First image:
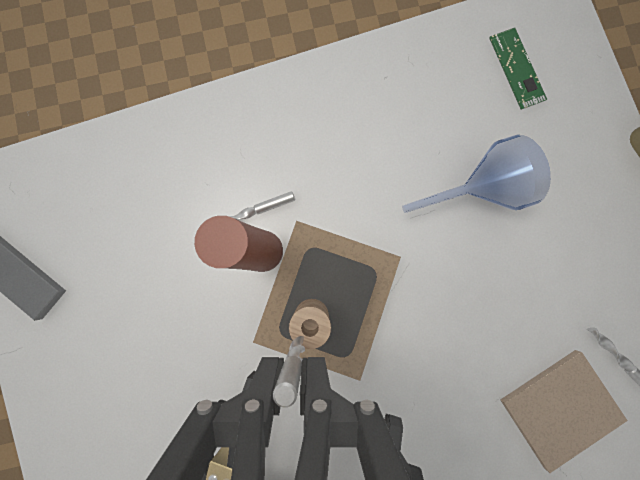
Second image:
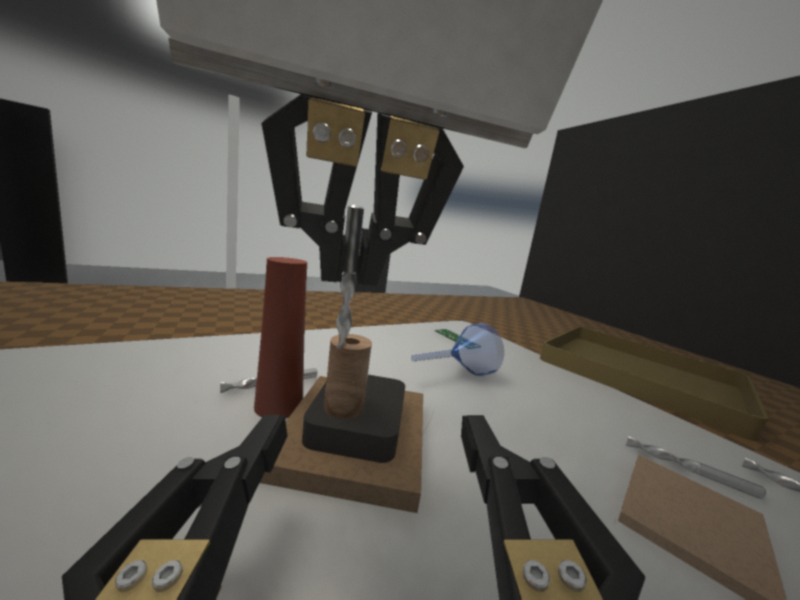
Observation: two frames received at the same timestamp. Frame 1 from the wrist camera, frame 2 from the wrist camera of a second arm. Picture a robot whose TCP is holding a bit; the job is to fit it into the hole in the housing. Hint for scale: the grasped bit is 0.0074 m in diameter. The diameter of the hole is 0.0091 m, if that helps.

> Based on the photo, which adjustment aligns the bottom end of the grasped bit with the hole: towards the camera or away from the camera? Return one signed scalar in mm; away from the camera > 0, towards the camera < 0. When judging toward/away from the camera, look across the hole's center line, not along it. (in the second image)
7.8

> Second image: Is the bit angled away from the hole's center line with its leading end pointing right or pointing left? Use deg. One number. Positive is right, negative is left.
0

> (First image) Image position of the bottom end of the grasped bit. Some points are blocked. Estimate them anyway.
x=299, y=342

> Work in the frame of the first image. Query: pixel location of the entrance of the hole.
x=309, y=327

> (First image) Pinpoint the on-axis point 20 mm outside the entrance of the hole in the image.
x=308, y=336

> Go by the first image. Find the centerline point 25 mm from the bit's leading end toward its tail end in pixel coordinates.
x=295, y=356

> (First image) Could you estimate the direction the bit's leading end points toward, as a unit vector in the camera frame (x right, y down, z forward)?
[0.00, 0.08, 1.00]

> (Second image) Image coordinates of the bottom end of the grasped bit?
x=341, y=346

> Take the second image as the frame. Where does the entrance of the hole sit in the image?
x=351, y=341

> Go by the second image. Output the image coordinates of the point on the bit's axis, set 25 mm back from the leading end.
x=346, y=297

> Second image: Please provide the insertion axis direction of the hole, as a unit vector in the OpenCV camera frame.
[-0.14, 0.96, 0.23]

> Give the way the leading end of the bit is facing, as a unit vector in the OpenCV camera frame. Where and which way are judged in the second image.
[-0.14, 0.96, 0.23]

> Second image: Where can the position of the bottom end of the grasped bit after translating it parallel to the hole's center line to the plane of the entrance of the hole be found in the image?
x=341, y=346

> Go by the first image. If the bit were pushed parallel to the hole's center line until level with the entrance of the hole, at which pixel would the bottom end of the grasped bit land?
x=299, y=342
